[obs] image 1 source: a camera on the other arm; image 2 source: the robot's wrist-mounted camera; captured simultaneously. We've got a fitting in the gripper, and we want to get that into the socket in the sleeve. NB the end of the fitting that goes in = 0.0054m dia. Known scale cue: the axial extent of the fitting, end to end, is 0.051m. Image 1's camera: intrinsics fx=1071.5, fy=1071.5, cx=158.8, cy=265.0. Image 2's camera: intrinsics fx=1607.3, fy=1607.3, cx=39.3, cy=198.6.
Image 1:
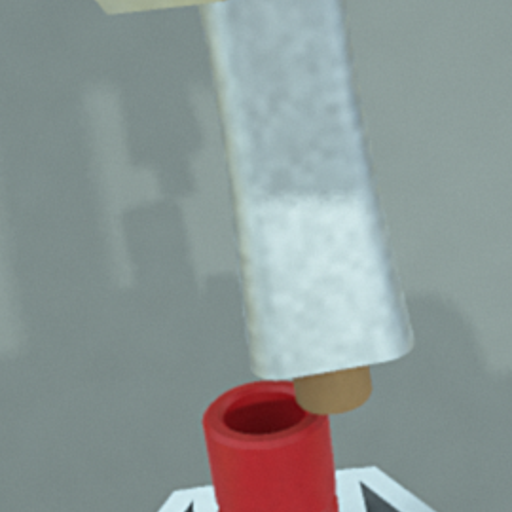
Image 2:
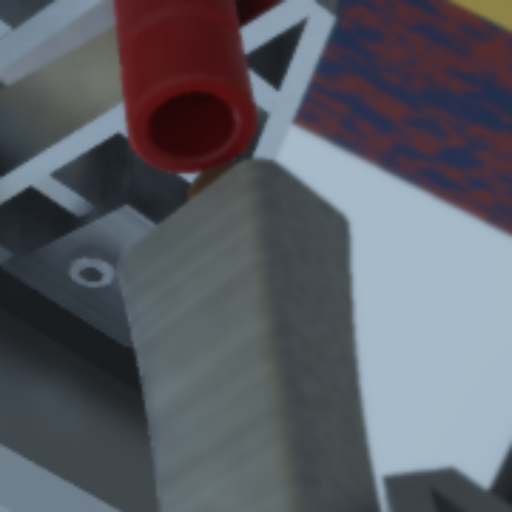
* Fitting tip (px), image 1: (334, 395)
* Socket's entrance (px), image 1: (264, 409)
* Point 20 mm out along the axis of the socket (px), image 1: (227, 152)
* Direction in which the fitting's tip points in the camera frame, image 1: [0.21, 0.90, 0.38]
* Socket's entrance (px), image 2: (192, 128)
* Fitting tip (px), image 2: (224, 192)
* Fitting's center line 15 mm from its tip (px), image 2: (244, 339)
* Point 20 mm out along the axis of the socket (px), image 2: (224, 335)
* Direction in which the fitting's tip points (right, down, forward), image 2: [0.00, -0.65, 0.76]
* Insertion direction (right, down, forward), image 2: [-0.03, -0.68, 0.74]
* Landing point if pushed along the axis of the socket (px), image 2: (222, 178)
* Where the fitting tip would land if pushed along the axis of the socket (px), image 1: (336, 413)
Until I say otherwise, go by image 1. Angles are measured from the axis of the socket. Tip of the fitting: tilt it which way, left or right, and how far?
3° to the left
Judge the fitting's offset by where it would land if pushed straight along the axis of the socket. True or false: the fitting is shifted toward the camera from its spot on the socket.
True
